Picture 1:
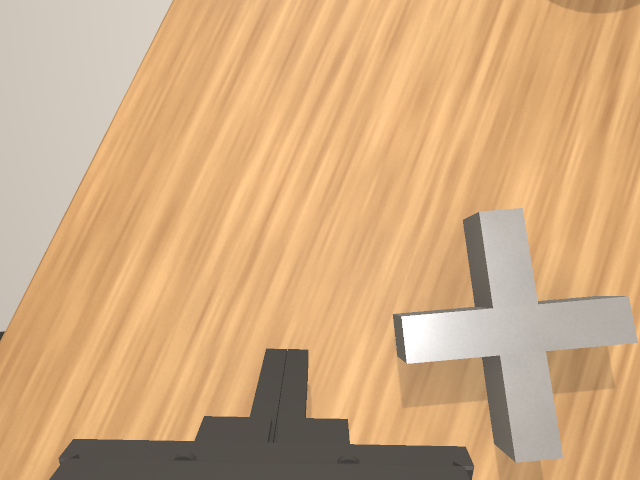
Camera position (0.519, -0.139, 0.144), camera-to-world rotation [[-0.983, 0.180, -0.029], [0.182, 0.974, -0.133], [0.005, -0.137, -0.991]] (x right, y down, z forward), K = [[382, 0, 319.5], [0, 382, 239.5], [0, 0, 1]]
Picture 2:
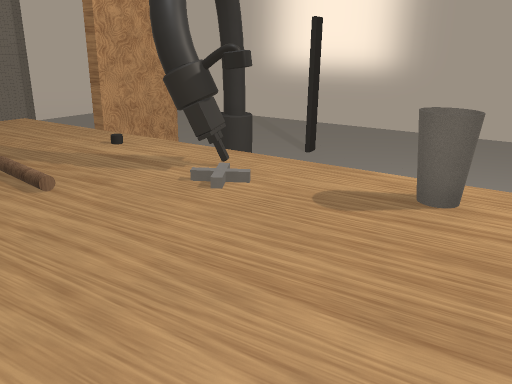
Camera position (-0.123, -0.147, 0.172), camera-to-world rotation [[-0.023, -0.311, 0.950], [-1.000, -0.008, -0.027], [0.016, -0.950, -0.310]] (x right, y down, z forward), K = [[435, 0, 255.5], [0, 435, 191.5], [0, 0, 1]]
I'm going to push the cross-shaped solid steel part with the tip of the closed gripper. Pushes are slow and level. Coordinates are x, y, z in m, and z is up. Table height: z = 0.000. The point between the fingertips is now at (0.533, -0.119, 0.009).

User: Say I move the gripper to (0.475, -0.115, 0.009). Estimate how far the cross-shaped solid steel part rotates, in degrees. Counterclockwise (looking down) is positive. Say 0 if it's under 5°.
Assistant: 0

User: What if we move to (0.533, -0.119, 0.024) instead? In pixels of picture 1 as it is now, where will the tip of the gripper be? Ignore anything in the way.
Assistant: (284, 366)

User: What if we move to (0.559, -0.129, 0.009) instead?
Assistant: (209, 343)
